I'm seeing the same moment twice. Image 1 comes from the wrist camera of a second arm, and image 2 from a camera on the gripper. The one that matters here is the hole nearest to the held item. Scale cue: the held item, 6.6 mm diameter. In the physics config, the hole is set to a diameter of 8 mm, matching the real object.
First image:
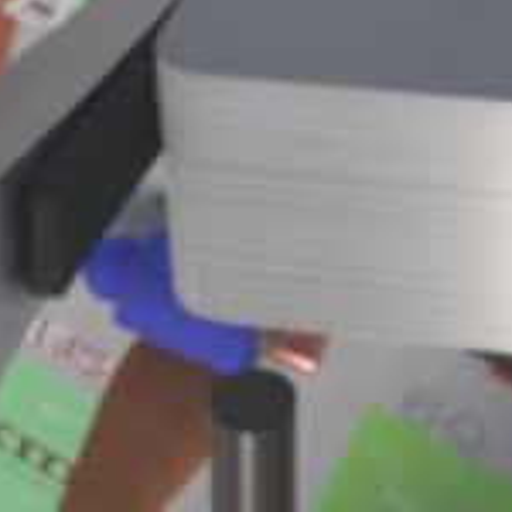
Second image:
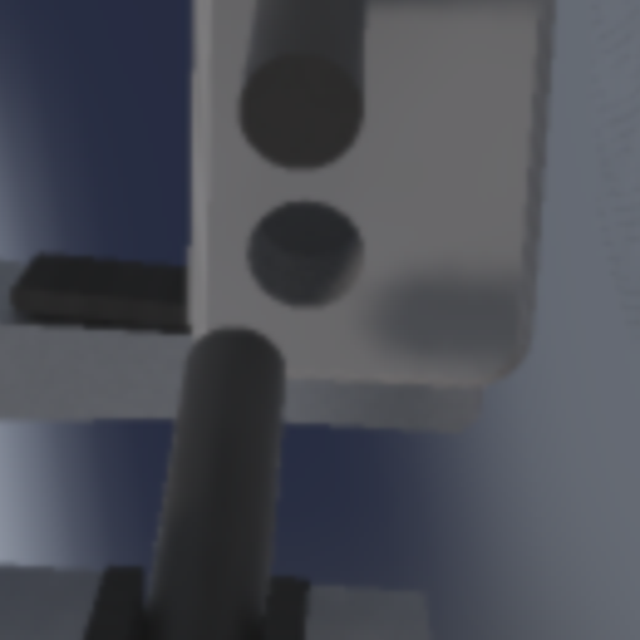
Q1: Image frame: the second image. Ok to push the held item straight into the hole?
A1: No. Tilt the held item's tail end 3° toward the camera, pivoting on its leading end. Move the held item 3.8 mm right and 4.8 mm toward the camera. Then guide it straight in.
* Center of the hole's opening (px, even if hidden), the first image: (320, 266)
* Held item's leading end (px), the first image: (253, 399)
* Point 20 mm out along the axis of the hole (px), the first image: (329, 470)
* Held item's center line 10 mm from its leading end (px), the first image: (254, 499)
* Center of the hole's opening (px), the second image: (305, 255)
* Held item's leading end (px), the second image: (235, 372)
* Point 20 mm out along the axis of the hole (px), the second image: (296, 383)
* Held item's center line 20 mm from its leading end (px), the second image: (215, 535)
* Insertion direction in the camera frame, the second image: [0.15, -0.34, 0.93]
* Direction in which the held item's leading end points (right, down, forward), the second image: [0.15, -0.38, 0.91]
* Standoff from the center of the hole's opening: 9.5 mm
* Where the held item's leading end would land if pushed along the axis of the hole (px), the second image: (243, 312)
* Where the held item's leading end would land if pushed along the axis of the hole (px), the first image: (247, 298)
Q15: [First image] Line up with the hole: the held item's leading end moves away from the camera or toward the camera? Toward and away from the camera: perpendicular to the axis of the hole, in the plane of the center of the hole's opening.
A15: Away
